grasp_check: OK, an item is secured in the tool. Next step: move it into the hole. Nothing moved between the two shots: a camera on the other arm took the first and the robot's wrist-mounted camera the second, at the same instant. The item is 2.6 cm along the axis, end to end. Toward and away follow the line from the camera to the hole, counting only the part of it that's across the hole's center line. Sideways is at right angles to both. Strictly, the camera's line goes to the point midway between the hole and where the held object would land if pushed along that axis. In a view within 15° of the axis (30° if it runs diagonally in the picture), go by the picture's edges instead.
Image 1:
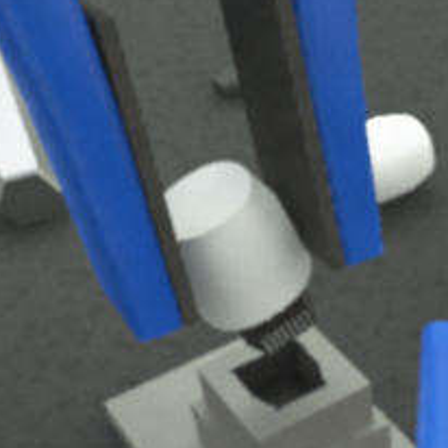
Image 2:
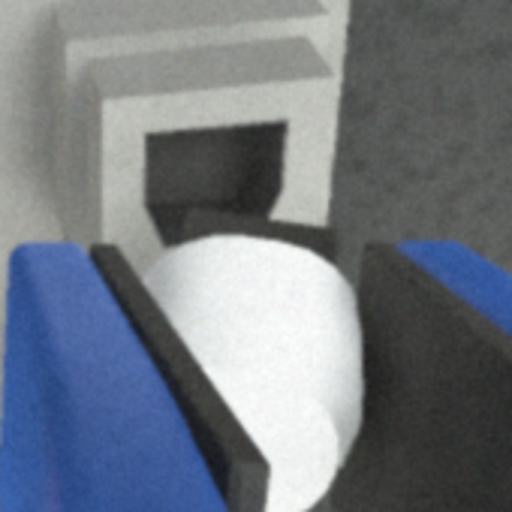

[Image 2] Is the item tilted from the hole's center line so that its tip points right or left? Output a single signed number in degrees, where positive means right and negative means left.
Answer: 14

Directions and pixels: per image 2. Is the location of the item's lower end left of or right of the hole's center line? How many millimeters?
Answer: 1 mm left

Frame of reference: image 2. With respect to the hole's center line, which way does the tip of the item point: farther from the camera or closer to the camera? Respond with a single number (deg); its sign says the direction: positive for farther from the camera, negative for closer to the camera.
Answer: 11

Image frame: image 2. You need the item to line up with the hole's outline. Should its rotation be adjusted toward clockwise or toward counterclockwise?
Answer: It should be adjusted toward counterclockwise.

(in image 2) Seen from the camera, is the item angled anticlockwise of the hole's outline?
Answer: No

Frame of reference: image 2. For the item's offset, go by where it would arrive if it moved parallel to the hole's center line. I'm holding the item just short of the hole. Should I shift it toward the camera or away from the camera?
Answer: I should shift it toward the camera.

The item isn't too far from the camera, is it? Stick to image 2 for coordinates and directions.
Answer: Yes, it is.

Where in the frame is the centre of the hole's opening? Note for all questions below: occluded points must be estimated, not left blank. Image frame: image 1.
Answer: [282, 375]

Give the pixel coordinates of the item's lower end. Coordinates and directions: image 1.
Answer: [277, 319]

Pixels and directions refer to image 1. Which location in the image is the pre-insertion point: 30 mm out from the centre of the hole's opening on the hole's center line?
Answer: [259, 230]

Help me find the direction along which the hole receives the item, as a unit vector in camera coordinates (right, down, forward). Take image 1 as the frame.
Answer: [0.06, 0.72, 0.69]

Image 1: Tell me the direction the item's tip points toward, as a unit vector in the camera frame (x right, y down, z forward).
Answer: [0.34, 0.60, 0.72]

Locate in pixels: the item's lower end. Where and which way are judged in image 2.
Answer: [249, 276]

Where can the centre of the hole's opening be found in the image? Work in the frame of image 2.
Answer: [213, 186]

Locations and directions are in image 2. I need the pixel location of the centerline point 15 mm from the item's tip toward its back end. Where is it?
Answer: [239, 366]

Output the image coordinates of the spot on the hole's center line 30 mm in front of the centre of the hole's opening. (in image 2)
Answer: [302, 373]

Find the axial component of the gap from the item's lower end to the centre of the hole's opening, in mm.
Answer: 14

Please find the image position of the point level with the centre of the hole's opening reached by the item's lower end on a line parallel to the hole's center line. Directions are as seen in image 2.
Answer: [213, 200]

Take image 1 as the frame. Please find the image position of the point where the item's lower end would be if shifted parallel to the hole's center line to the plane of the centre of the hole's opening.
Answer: [287, 380]

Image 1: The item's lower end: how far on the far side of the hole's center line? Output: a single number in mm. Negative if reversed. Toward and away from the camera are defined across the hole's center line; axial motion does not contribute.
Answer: -1

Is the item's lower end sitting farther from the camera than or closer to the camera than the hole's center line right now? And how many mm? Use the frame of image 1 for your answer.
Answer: 1 mm closer
